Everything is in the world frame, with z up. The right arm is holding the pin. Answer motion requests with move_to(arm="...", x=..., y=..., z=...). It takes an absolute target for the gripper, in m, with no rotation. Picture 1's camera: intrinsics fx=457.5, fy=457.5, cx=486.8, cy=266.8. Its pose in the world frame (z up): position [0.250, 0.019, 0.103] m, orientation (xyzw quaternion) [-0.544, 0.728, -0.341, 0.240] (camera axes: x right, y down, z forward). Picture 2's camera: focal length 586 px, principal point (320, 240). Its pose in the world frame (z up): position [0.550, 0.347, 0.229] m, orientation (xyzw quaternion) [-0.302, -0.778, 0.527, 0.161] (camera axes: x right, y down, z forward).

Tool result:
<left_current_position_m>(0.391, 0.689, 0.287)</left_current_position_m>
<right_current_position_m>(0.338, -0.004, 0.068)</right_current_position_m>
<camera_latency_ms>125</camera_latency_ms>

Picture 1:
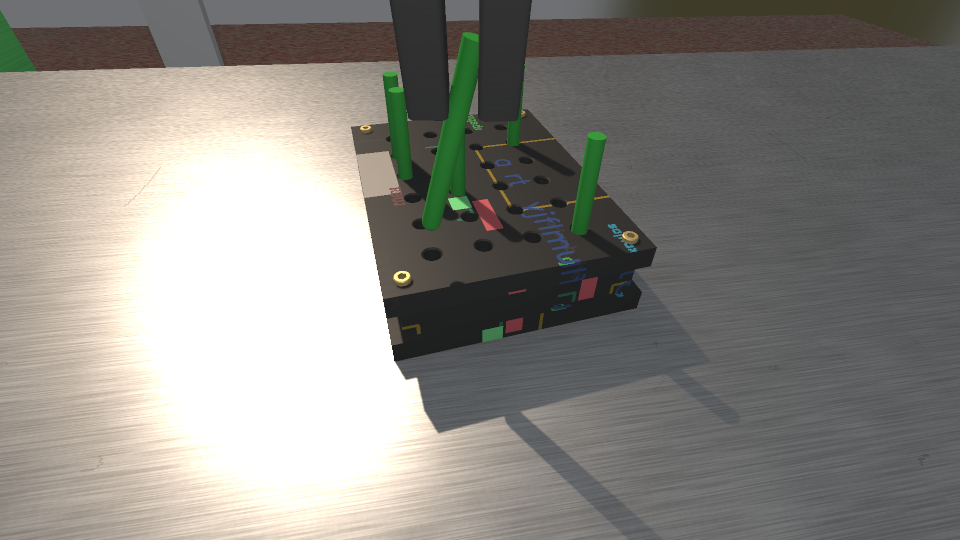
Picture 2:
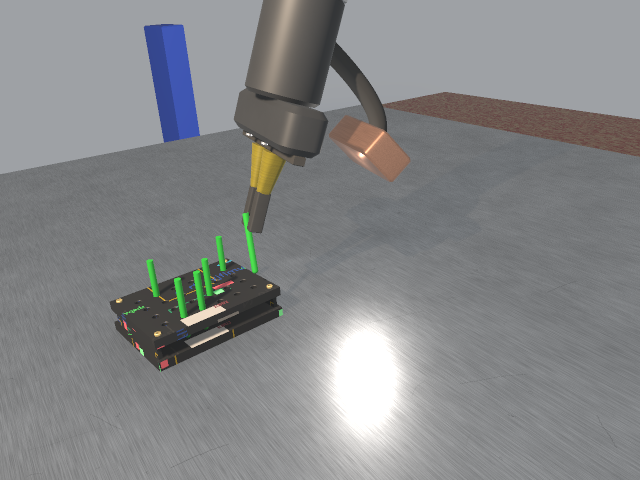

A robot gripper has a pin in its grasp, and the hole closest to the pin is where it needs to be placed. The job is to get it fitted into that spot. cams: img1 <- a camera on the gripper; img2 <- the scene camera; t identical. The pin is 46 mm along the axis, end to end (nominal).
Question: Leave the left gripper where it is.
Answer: move_to(arm="left", x=0.391, y=0.689, z=0.287)

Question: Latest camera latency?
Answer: 125 ms

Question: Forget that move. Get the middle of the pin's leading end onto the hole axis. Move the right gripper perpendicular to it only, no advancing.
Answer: move_to(arm="right", x=0.341, y=-0.005, z=0.068)
